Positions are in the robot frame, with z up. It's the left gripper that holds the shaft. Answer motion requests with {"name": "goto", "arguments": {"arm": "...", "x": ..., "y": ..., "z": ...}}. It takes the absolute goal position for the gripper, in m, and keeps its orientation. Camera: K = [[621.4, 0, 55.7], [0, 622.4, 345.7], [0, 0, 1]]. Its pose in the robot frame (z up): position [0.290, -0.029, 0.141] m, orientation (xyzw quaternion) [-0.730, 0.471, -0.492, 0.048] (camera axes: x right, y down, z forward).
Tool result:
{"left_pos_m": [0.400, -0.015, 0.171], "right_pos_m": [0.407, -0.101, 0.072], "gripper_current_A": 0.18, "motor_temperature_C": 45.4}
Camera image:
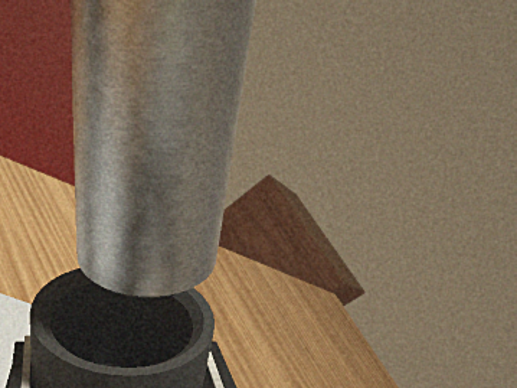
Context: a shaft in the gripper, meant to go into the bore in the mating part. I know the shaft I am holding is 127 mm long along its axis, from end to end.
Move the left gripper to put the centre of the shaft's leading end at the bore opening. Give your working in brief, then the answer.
Now at [0.400, -0.015, 0.171]
Move by [-0.004, -0.004, -0.011]
x: 0.400 - 0.004 = 0.396
y: -0.015 - 0.004 = -0.019
z: 0.171 - 0.011 = 0.160
=> {"name": "goto", "arguments": {"arm": "left", "x": 0.396, "y": -0.019, "z": 0.160}}
